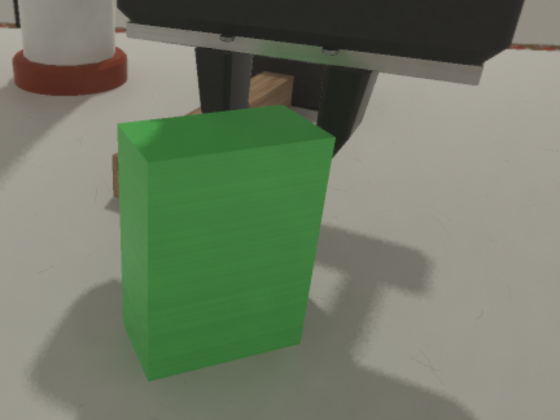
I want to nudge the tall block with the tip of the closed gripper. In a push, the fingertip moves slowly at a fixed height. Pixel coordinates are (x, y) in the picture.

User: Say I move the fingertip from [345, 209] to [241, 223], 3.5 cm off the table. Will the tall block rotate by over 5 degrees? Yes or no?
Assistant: Yes
